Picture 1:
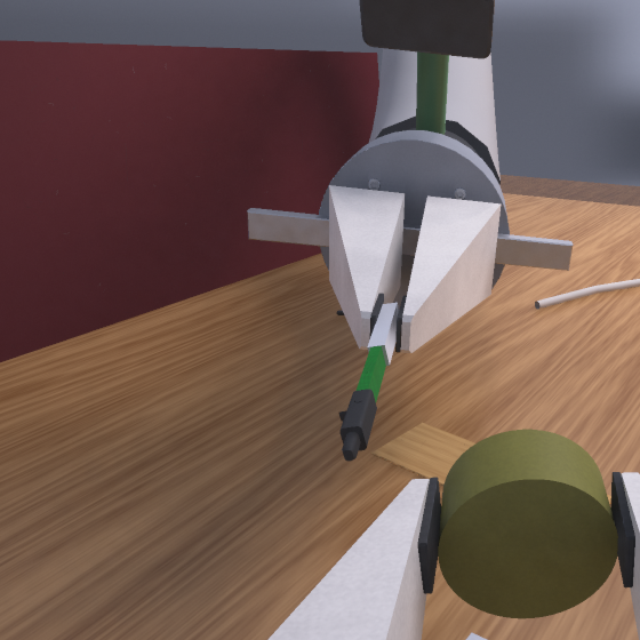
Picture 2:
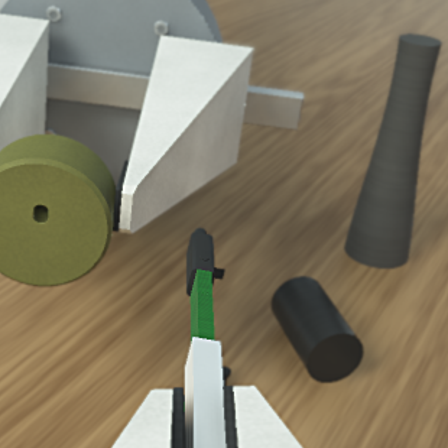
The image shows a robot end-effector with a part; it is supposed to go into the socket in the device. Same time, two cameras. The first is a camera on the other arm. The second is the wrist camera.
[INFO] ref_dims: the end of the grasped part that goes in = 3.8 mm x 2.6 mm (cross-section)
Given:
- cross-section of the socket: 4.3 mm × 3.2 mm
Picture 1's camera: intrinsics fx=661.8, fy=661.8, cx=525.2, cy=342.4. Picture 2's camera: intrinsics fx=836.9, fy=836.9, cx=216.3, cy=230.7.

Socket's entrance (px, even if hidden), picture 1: [522, 482]
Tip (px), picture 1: [348, 455]
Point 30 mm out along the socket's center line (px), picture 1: [514, 403]
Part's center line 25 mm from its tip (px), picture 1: [367, 393]
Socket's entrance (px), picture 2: [40, 214]
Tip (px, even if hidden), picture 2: [199, 233]
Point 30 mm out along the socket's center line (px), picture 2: [15, 282]
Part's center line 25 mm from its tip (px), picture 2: [201, 293]
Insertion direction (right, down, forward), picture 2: [-0.03, -0.44, 0.90]
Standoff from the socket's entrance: 8 mm
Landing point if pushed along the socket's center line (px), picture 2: [199, 217]
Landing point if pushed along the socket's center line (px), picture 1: [341, 480]
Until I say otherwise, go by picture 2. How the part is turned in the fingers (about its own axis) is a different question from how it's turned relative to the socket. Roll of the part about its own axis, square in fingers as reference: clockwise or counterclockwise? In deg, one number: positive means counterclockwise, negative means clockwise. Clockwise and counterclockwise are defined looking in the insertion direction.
-14
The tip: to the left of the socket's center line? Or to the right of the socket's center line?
Right
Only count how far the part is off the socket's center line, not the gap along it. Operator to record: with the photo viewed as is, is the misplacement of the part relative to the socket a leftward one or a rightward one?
Rightward
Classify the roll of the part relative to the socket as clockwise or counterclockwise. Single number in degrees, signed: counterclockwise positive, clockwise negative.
-5
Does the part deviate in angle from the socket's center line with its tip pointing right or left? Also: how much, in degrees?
0 deg
